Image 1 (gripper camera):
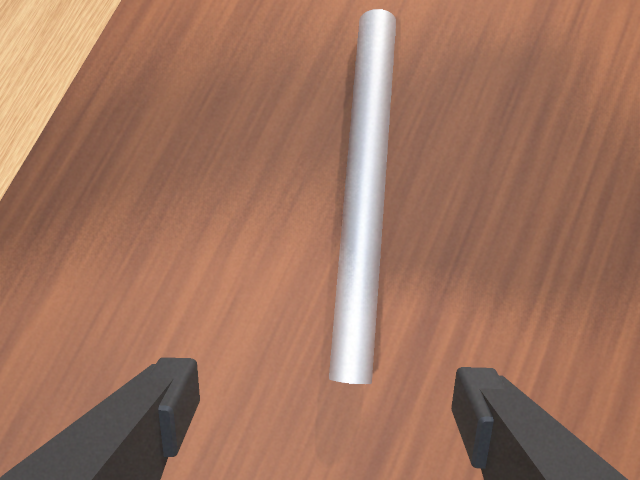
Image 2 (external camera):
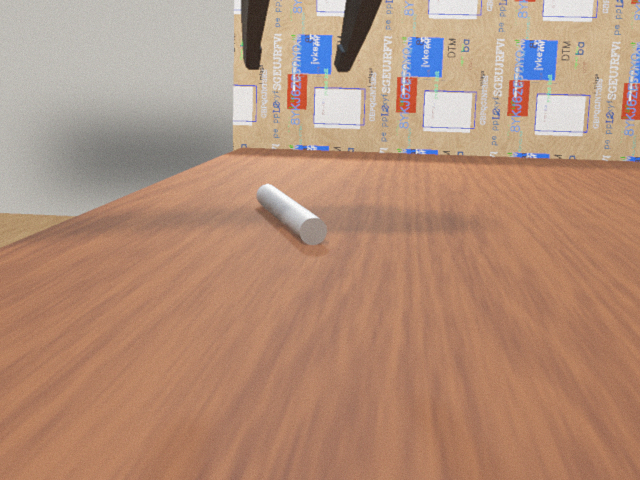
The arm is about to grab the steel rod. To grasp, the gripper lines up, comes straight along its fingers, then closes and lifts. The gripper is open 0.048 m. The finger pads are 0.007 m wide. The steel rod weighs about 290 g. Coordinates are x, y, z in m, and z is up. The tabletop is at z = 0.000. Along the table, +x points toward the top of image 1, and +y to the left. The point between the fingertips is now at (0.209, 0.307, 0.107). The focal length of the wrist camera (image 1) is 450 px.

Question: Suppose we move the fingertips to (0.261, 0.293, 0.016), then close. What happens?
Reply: It slips out of the fingers as they lift.

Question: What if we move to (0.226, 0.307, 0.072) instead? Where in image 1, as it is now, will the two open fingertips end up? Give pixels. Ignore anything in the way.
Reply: (237, 304) and (414, 309)

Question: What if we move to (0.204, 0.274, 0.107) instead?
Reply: (370, 411) and (631, 419)

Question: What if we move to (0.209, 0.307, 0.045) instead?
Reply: (252, 358) and (400, 363)

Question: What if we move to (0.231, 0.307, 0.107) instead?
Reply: (205, 265) and (446, 271)

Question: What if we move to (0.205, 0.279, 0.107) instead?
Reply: (348, 405) and (607, 413)

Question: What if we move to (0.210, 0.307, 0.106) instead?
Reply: (200, 376) and (451, 385)

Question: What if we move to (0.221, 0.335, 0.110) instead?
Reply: (47, 318) and (301, 326)

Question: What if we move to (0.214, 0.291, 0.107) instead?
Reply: (281, 356) and (534, 364)
